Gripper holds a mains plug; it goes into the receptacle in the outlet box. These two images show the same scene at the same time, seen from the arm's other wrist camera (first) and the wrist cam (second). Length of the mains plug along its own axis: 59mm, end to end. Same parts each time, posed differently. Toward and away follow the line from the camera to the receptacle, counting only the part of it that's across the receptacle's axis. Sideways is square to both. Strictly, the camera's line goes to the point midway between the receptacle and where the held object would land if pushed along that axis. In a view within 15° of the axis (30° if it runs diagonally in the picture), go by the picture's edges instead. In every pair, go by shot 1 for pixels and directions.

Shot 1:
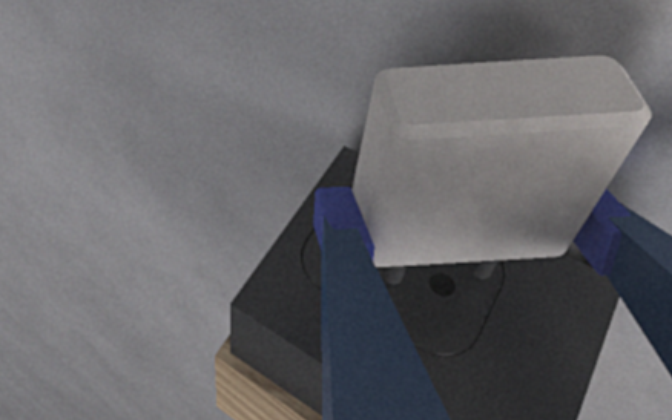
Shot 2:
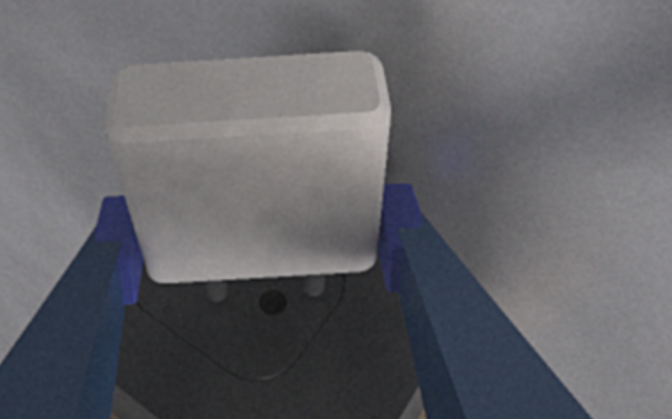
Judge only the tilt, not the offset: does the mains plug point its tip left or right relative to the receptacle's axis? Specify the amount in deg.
0 degrees
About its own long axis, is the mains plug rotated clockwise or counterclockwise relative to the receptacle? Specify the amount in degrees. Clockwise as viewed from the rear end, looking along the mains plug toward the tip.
39 degrees counterclockwise
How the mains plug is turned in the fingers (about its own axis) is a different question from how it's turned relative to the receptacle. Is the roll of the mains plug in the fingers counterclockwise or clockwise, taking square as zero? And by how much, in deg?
0 degrees
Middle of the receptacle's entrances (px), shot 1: (401, 261)

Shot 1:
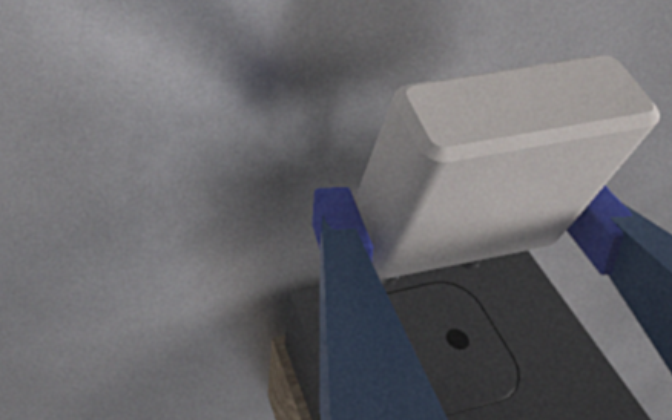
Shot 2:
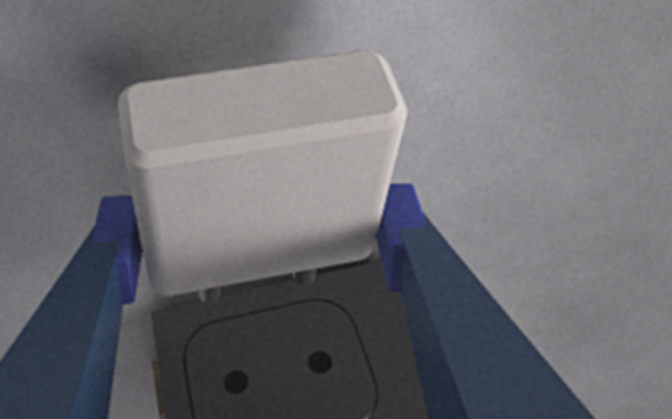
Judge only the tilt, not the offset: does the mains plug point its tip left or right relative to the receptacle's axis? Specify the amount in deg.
7 degrees left
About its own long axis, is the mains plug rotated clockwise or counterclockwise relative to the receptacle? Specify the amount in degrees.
1 degree clockwise
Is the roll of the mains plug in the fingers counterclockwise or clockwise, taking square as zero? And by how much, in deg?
10 degrees counterclockwise
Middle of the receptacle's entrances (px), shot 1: (421, 348)

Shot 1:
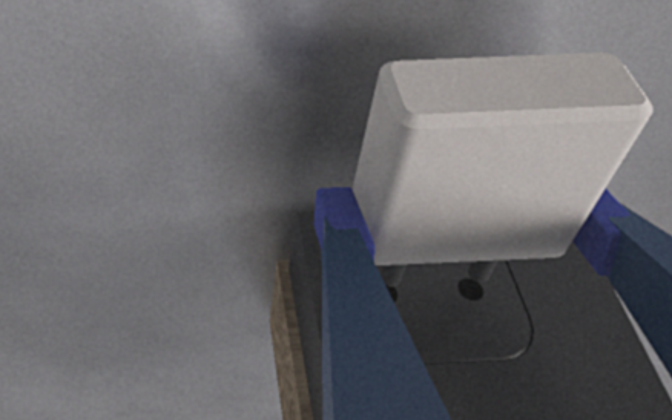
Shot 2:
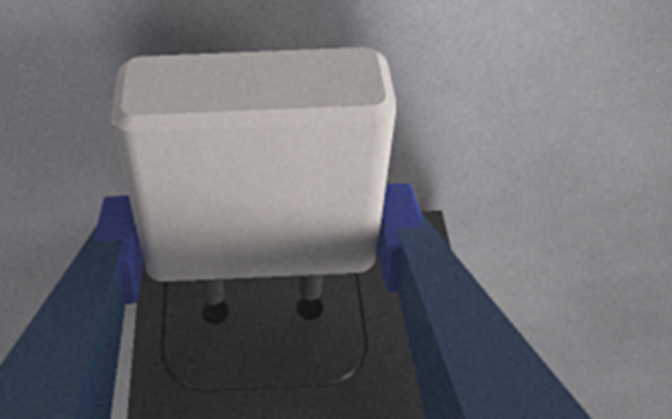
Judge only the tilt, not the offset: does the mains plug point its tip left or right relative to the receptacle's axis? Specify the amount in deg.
0 degrees
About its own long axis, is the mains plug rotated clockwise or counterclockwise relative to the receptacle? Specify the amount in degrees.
0 degrees
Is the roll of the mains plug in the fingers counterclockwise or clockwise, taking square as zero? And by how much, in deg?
0 degrees
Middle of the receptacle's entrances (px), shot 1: (427, 291)

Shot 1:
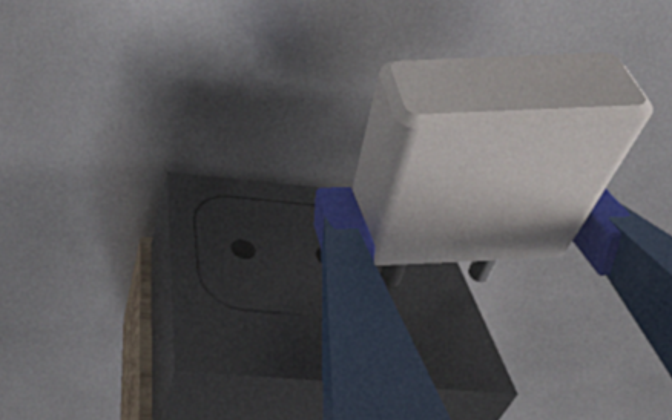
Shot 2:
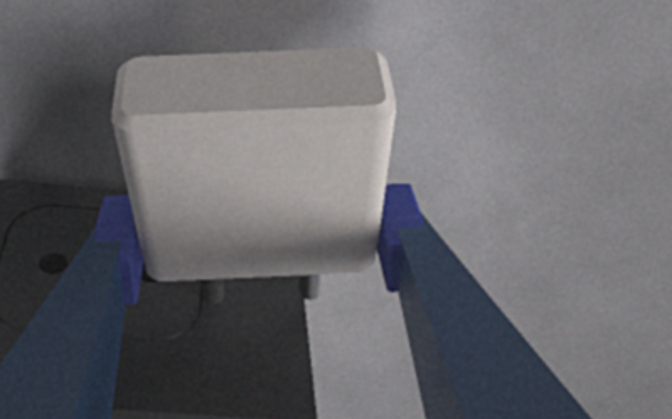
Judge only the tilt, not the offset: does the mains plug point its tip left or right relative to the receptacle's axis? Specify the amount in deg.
5 degrees right
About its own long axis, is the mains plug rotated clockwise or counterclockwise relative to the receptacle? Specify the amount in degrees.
0 degrees
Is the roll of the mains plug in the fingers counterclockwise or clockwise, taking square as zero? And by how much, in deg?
0 degrees
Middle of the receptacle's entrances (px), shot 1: (285, 253)

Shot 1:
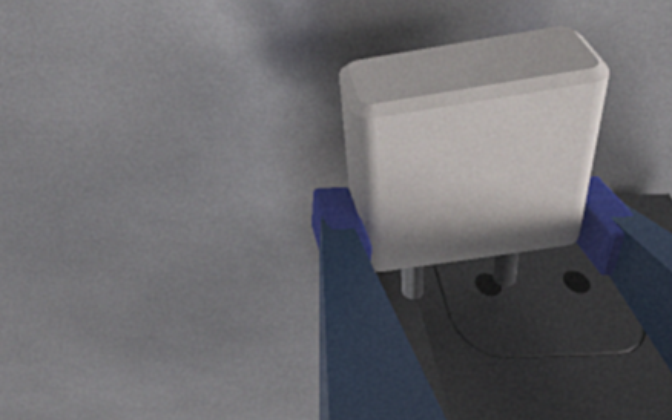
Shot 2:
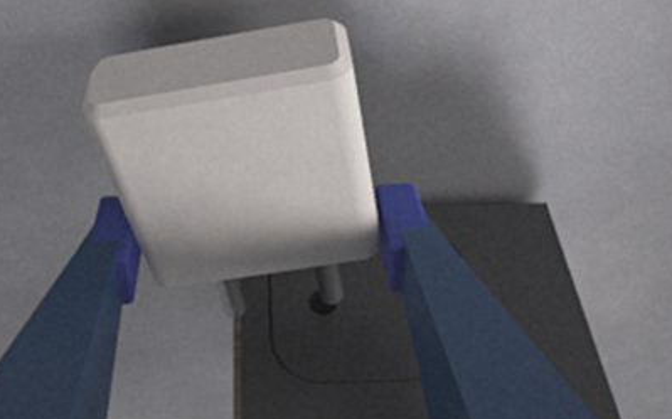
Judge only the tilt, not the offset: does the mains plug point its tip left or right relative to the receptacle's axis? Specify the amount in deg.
12 degrees right
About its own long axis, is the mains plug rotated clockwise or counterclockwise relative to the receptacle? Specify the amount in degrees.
1 degree counterclockwise
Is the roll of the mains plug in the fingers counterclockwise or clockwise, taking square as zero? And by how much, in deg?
1 degree clockwise
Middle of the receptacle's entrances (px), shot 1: (532, 283)
